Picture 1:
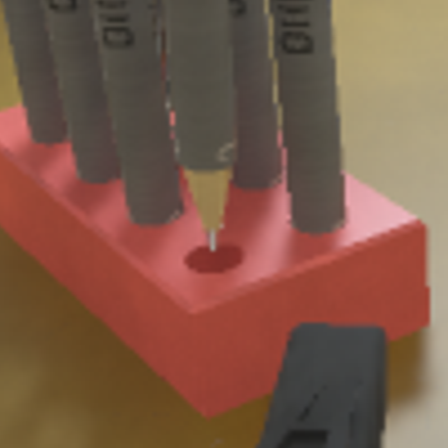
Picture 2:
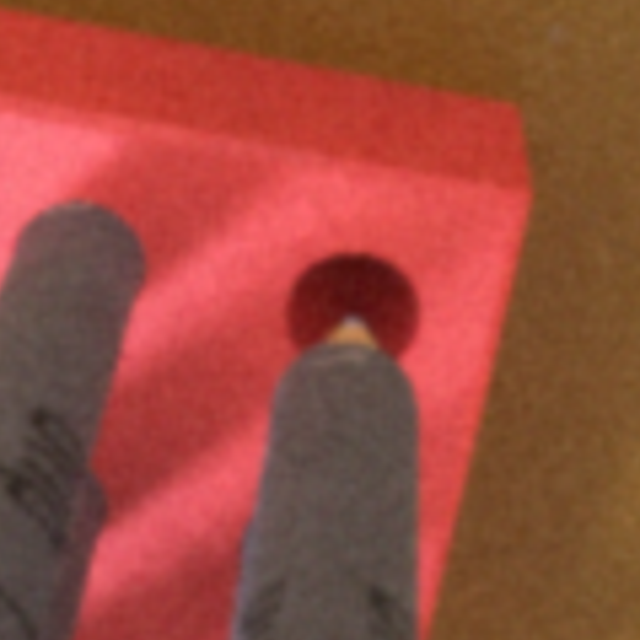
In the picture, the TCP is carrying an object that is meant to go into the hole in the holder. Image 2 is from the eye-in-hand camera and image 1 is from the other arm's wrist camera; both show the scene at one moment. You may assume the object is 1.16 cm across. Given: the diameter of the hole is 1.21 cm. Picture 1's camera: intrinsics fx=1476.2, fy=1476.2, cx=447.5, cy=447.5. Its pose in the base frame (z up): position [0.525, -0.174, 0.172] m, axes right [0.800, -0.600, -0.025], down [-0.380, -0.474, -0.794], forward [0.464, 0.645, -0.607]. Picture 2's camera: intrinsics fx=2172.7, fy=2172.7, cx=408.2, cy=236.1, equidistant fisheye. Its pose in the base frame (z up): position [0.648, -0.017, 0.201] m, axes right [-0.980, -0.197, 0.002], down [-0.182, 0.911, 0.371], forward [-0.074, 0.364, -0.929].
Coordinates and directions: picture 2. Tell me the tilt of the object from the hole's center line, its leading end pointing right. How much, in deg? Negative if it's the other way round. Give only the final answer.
+1
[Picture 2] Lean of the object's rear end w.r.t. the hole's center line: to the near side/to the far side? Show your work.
Leading end at (352, 325)
50 mm back along its center line: (331, 573)
If it were straight, that would be at (336, 631)
The difference has a component of 56.3 px to the near side
At about 12.86 px/mm, that's 56.3 / 12.86 = 4.4 mm
Its rear end leans asin(4.4 / 50) = 5° that way, so its leading end points to the far side
=> Near side
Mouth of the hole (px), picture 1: (214, 258)
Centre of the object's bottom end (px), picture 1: (213, 248)
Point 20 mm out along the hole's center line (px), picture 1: (201, 166)
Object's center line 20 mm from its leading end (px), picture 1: (207, 158)
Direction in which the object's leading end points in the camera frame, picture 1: [-0.04, 0.76, 0.65]
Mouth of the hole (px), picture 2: (353, 315)
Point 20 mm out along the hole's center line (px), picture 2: (347, 416)
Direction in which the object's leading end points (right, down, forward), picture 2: [0.00, -0.29, 0.96]
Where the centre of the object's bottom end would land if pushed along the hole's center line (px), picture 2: (353, 315)
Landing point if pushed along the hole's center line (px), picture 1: (214, 258)
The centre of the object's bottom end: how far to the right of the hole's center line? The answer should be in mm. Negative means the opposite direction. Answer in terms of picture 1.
0.0
